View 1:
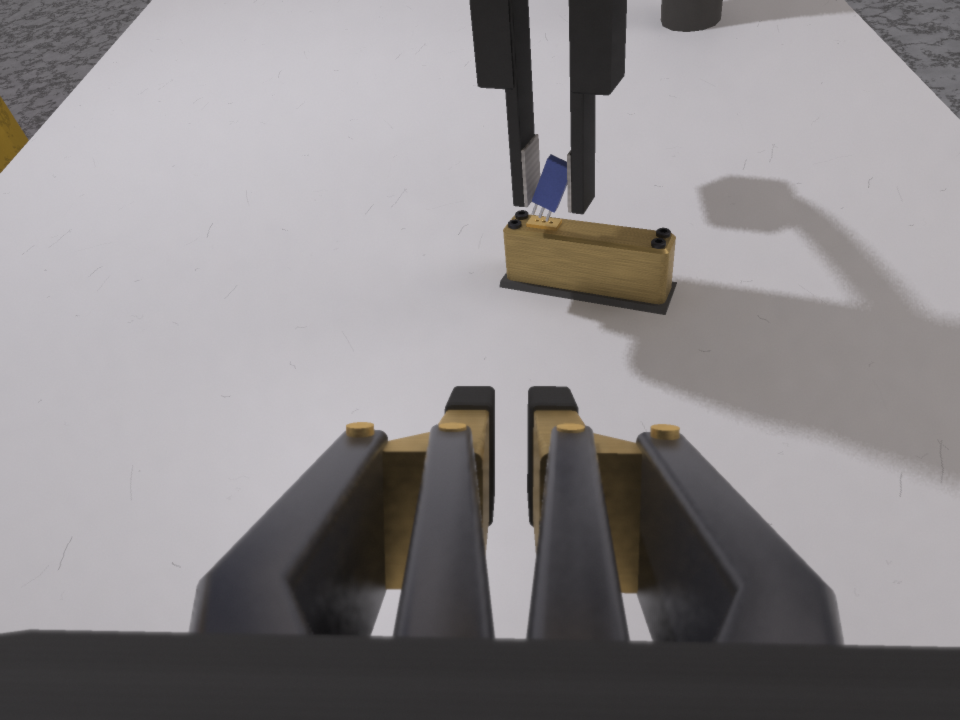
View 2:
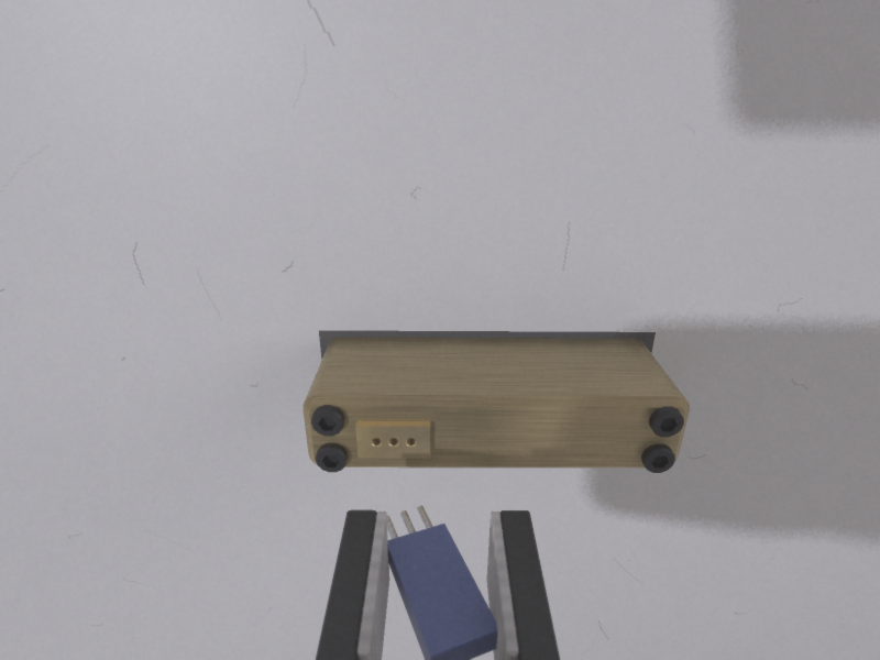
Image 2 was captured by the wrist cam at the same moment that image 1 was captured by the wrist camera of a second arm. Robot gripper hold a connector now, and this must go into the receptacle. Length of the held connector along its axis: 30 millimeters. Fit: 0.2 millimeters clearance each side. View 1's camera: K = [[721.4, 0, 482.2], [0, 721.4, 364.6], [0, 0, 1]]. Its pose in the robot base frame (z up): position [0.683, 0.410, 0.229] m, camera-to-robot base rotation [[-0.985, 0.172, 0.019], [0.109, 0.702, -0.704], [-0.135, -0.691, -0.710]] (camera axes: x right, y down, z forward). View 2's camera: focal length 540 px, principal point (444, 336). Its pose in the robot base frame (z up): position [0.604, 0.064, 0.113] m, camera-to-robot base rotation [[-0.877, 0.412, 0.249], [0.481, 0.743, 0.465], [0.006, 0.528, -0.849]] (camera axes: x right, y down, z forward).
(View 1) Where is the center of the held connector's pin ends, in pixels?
(539, 217)
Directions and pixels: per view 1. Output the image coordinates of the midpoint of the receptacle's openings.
(544, 221)
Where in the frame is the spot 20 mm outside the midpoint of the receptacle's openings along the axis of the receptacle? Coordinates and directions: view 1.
(542, 182)
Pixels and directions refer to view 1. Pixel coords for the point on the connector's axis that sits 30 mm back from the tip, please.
(561, 162)
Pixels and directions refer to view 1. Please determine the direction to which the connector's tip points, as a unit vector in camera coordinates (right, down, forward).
[-0.24, 0.61, 0.75]
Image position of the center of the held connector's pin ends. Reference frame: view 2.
(403, 512)
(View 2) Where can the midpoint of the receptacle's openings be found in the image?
(393, 442)
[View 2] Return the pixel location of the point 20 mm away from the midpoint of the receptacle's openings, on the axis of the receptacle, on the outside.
(384, 514)
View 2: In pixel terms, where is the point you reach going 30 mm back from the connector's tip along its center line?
(465, 651)
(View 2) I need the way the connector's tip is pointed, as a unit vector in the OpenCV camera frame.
[-0.38, -0.44, 0.82]
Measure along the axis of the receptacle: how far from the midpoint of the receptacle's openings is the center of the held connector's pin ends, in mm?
8 mm
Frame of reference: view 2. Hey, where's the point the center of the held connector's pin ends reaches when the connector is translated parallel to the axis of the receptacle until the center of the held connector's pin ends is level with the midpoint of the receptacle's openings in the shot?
(406, 484)
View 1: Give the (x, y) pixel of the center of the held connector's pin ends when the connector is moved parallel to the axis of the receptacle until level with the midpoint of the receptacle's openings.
(540, 233)
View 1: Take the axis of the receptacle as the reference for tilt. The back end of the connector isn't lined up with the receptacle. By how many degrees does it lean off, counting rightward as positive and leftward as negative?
+19°
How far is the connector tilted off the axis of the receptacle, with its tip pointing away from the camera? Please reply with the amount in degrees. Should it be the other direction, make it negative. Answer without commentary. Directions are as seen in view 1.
10
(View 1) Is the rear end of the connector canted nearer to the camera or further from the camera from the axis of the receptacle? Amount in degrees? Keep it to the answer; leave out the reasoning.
nearer, 10 deg
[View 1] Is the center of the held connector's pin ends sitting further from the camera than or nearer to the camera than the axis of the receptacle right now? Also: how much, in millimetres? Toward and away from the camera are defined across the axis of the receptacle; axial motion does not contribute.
nearer, 11 mm
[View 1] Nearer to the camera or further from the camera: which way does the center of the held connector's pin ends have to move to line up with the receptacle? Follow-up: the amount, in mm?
further, 11 mm
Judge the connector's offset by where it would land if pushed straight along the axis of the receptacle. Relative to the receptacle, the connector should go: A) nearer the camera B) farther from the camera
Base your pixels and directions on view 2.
A
